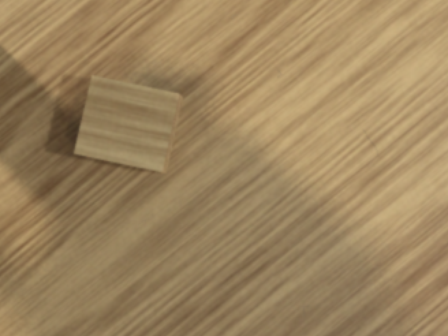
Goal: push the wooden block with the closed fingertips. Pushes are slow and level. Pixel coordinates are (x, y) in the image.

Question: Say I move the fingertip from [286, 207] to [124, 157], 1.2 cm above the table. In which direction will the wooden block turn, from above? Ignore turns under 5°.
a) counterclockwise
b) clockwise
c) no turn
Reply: b
